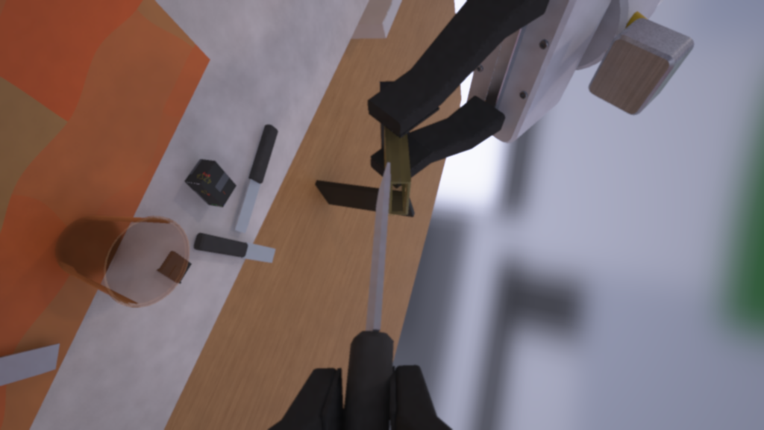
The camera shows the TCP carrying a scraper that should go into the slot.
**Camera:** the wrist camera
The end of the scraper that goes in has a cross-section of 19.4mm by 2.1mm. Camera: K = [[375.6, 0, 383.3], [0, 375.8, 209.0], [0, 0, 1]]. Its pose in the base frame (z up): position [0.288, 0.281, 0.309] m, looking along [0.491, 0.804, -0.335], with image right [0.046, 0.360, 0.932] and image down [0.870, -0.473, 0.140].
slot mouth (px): (398, 199)
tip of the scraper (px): (384, 176)
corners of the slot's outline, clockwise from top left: (392, 185), (405, 184), (403, 212), (391, 213)
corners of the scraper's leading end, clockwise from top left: (387, 162), (390, 162), (381, 189), (379, 189)
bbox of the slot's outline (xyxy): [391, 184, 405, 213]
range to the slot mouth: 16.8 cm
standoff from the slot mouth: 0.4 mm
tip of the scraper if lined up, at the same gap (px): (398, 200)
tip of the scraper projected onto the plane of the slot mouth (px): (384, 175)
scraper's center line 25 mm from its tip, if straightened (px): (386, 231)
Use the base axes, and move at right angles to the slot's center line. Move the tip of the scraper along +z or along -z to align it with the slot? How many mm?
1.9 mm +z
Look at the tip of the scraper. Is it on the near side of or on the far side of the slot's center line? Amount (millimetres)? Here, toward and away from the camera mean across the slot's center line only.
18.4 mm to the near side
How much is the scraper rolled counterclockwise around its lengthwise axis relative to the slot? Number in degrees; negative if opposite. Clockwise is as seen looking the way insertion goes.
-10
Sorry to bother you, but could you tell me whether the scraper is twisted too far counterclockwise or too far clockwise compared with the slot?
Clockwise
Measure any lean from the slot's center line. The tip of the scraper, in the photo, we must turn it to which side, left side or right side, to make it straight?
left
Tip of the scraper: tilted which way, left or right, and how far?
6° to the right
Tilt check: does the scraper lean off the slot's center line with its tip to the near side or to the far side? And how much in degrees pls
0 degrees
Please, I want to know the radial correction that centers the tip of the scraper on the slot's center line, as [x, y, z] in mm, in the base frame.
[16.0, 10.3, 1.9]
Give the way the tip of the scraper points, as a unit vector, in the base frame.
[-0.49, 0.84, -0.23]
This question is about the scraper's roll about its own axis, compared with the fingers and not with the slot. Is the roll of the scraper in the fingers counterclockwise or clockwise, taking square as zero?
clockwise
